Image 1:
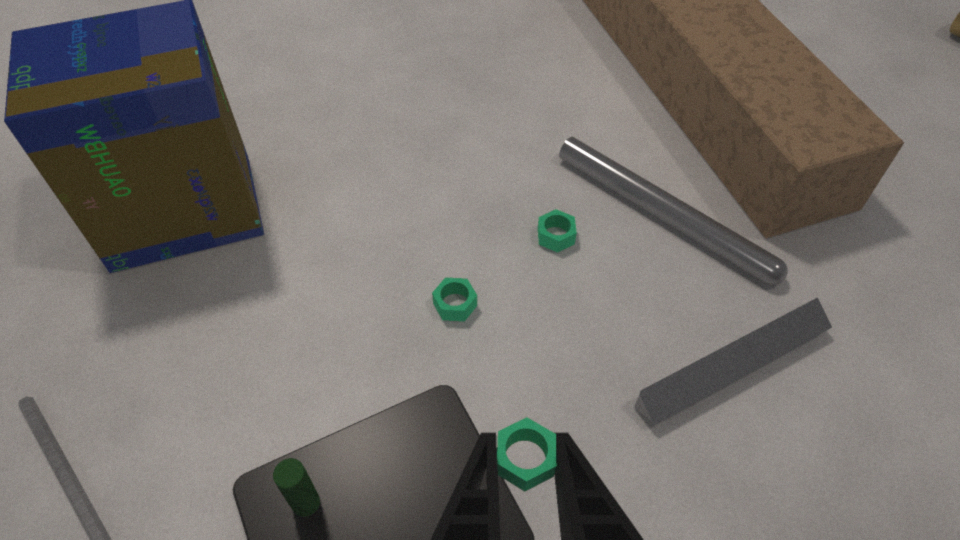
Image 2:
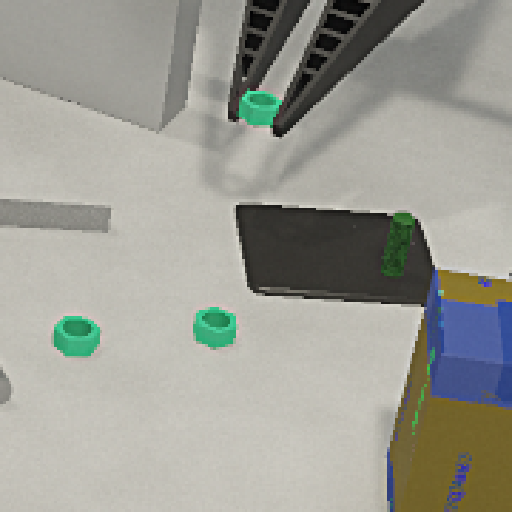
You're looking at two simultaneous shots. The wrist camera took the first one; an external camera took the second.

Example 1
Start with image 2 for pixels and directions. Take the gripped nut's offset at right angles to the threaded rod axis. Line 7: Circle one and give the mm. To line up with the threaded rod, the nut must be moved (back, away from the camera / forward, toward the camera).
Forward, toward the camera, 12.6 mm
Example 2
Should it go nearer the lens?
Yes
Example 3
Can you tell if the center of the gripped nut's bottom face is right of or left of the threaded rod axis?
Left
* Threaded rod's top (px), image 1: (288, 472)
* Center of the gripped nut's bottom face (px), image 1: (525, 460)
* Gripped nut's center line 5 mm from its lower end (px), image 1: (526, 448)
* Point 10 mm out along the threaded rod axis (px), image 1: (276, 451)
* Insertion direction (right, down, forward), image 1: [0.00, 0.60, 0.80]
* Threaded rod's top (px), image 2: (404, 217)
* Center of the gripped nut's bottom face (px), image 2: (258, 117)
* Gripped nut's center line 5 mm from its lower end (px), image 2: (261, 100)
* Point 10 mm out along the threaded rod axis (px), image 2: (412, 183)
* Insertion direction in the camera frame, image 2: [-0.15, 0.80, 0.58]
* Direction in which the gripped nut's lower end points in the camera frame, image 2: [-0.15, 0.80, 0.58]
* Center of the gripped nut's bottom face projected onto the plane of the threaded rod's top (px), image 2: (251, 160)
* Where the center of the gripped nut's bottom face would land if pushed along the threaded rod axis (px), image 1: (521, 486)
